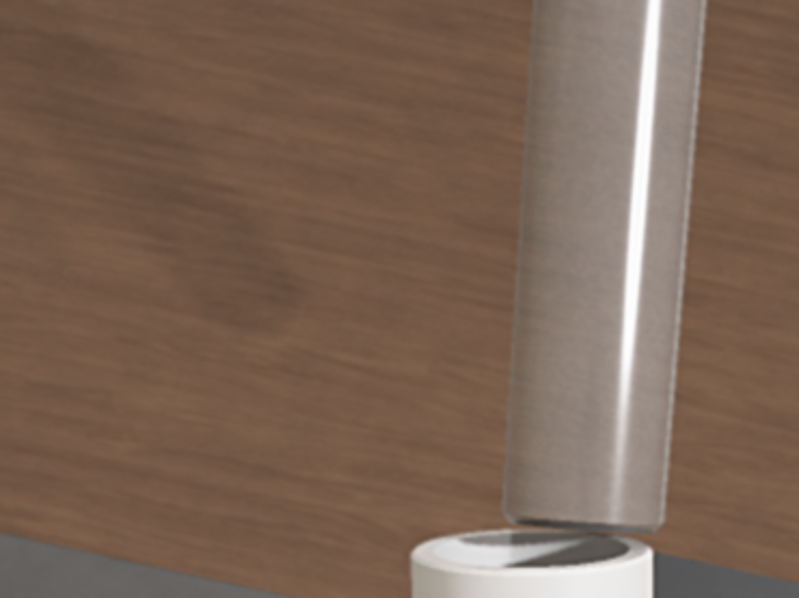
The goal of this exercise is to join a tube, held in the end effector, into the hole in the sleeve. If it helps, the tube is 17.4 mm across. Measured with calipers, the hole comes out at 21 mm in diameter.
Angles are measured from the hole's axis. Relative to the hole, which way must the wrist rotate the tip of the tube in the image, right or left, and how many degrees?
Right, 4 degrees
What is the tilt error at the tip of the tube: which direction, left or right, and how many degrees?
Left, 4°
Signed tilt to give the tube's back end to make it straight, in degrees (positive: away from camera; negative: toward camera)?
-6°
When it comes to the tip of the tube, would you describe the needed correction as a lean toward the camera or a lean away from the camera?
Away
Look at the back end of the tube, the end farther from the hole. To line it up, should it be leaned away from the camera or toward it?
Toward it
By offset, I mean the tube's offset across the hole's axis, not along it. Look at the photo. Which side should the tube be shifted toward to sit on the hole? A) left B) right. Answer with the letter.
A
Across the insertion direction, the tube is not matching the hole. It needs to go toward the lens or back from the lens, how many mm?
Toward the lens, 3.3 mm.
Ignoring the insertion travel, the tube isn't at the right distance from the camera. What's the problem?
It's too far from the camera.
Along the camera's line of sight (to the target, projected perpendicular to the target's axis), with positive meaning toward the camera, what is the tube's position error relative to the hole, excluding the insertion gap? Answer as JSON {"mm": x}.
{"mm": -3.3}
